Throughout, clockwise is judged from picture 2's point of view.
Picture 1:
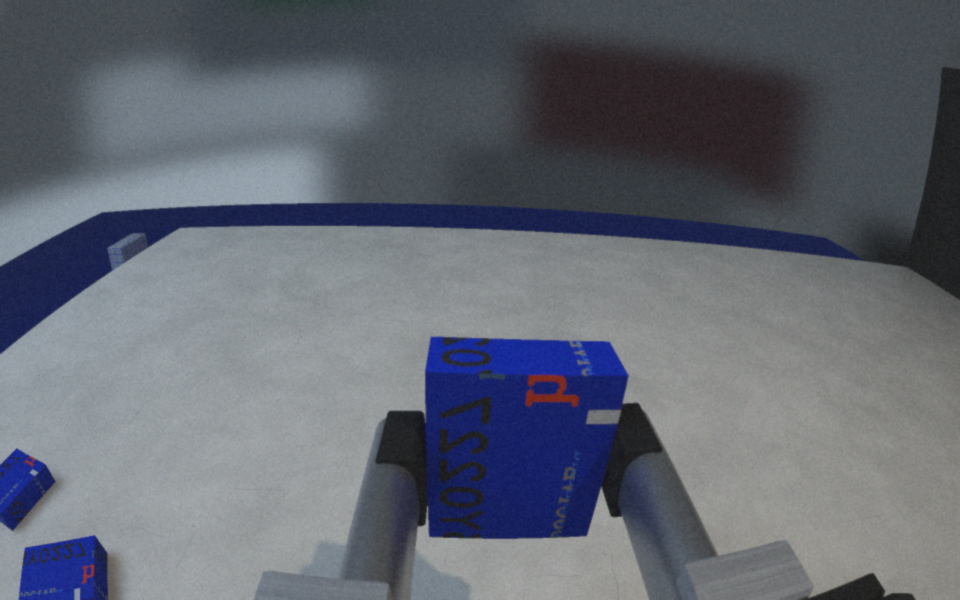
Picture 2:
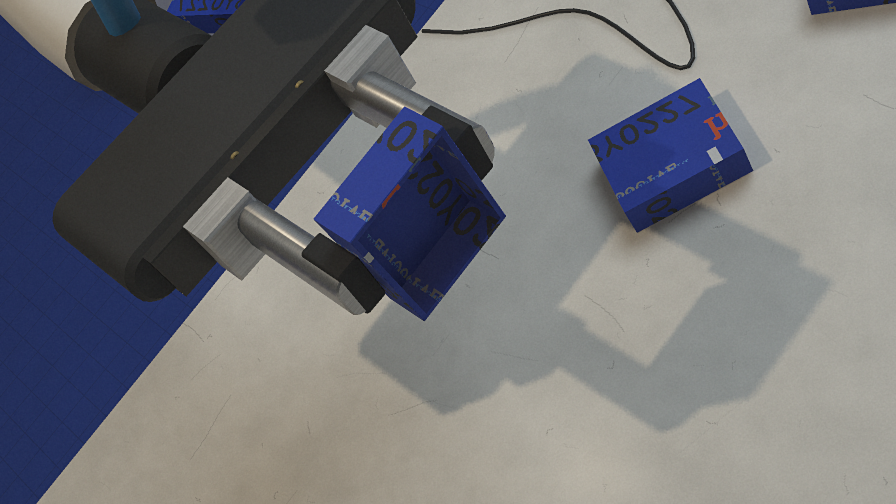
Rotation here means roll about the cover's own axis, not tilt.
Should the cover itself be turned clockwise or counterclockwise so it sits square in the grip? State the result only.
Clockwise
